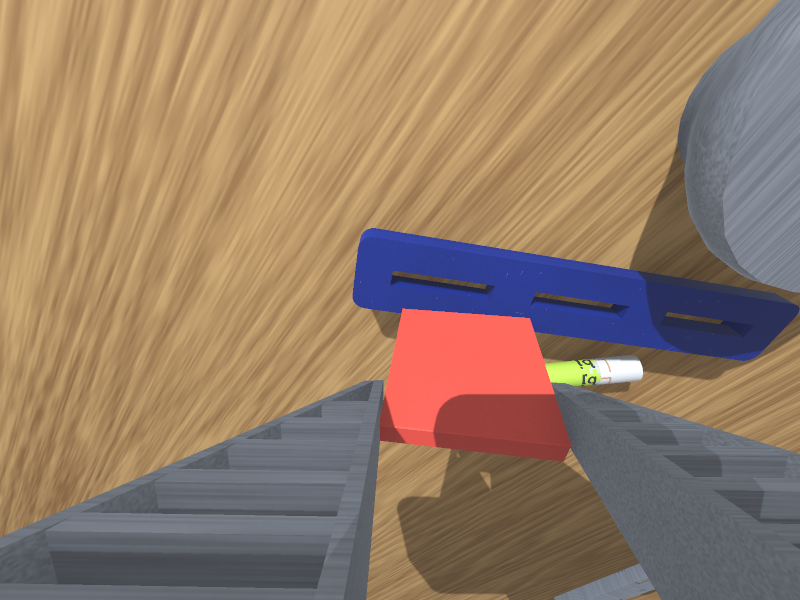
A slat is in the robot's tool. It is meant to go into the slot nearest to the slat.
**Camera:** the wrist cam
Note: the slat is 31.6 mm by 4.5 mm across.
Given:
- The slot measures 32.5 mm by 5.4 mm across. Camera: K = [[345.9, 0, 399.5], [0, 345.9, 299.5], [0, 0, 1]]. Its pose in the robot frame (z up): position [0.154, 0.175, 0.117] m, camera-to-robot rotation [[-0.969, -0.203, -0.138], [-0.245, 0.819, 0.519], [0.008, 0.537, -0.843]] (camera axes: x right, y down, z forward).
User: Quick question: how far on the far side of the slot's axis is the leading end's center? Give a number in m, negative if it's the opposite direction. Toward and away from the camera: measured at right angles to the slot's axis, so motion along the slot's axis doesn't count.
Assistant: -0.0019
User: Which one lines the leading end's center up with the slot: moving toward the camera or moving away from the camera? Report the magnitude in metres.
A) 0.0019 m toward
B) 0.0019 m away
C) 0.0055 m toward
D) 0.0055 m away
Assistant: B
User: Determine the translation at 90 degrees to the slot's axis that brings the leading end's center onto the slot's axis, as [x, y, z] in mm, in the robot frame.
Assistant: [2.0, 3.4, 0.0]
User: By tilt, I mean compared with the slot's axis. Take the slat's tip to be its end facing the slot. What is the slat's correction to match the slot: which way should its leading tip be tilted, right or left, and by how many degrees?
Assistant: Left, 7 degrees
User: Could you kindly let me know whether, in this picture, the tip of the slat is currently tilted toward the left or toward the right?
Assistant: The tip is tilted toward the right.
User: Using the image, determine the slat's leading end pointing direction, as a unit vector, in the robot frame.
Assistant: [-0.12, -0.04, -0.99]
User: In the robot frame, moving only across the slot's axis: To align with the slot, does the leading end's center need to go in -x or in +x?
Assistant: +x
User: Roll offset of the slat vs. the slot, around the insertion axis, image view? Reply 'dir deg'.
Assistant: ccw 9
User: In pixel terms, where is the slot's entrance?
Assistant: [442, 285]
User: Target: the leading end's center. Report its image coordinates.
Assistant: [464, 319]
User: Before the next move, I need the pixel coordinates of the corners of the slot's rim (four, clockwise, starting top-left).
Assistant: [392, 270], [495, 286], [489, 300], [390, 285]
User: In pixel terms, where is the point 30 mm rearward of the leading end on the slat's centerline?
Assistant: [469, 416]
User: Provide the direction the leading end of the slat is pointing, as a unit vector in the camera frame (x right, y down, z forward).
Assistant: [0.12, -0.54, 0.83]
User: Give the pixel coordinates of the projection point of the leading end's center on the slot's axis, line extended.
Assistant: [452, 328]
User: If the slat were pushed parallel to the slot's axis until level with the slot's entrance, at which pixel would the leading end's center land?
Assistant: [452, 277]
